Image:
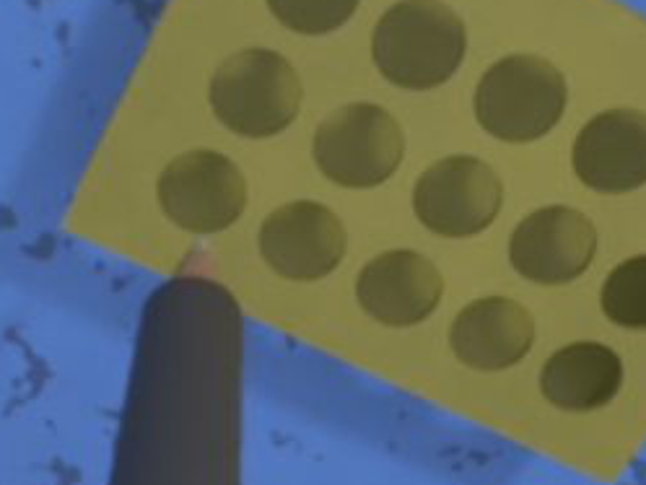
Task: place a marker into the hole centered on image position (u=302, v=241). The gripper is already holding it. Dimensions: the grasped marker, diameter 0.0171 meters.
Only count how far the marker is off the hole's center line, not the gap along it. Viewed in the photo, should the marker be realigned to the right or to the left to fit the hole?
Right
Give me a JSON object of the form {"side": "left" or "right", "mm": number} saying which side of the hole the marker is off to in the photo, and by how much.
{"side": "left", "mm": 20.1}
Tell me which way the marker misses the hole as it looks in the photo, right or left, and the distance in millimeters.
Left, 20.1 millimeters
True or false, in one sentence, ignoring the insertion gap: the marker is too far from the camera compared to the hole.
False, it is not too far from the camera.
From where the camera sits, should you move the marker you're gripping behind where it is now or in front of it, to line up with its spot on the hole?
Behind
